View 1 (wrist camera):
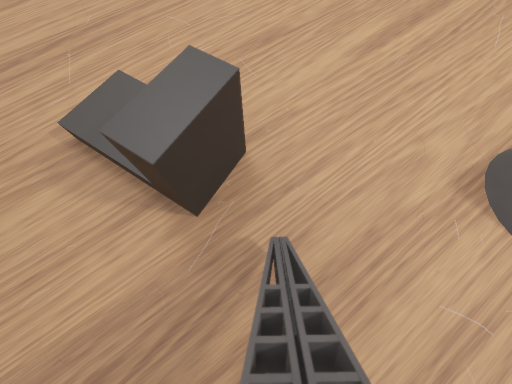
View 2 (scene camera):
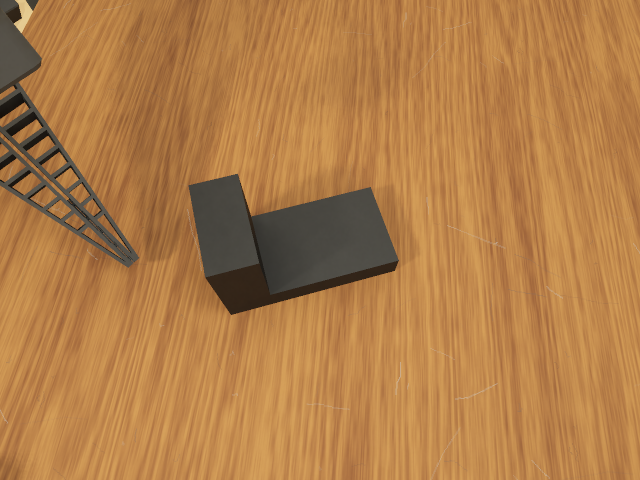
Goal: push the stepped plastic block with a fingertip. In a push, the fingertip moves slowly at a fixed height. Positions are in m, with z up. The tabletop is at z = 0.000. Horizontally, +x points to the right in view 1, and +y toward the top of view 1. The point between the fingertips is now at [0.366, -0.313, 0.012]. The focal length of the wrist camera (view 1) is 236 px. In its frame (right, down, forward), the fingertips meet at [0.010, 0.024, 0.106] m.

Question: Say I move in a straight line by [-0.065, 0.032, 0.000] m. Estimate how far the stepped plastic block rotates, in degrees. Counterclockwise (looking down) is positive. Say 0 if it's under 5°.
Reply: -29
